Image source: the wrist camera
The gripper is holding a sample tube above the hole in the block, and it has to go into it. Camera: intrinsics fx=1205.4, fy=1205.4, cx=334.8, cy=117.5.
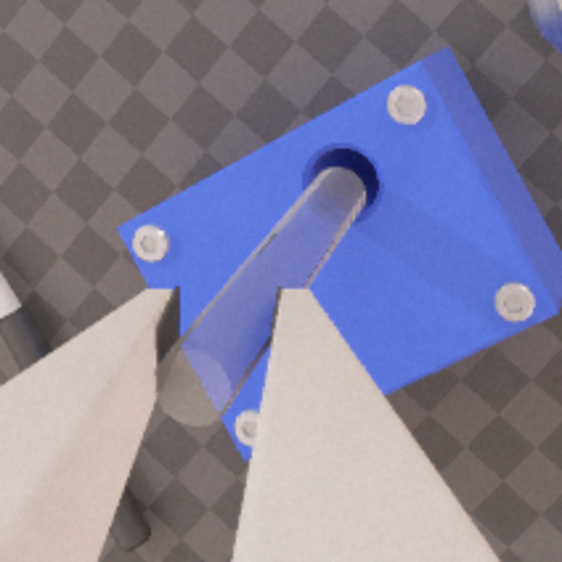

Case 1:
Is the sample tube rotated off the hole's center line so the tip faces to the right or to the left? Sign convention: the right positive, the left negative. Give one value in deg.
0
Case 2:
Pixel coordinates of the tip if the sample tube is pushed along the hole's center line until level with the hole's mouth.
[342, 190]
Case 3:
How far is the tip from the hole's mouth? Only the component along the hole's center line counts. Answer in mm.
2 mm
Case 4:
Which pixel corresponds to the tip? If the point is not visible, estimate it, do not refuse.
[339, 192]
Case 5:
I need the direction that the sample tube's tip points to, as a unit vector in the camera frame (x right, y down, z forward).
[0.23, -0.24, 0.94]
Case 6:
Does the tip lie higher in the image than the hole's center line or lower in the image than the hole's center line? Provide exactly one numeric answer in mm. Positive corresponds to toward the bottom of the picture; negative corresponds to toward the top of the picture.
1
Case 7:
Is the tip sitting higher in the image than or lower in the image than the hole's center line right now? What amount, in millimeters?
Lower, 1 mm
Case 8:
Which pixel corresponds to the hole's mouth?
[342, 184]
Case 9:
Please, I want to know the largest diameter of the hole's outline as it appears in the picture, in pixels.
72 px
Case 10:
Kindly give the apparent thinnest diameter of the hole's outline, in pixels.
69 px
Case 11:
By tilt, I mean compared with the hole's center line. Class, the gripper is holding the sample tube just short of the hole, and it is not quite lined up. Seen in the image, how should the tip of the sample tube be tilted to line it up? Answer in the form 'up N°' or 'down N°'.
down 7°
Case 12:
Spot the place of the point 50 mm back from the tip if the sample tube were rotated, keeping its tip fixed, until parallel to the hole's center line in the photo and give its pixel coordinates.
[258, 260]
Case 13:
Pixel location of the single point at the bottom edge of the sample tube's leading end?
[340, 215]
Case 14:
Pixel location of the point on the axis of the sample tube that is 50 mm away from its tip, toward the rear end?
[256, 302]
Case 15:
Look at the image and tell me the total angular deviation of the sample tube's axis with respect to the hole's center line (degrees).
7°
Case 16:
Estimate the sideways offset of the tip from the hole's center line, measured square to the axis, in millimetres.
1 mm
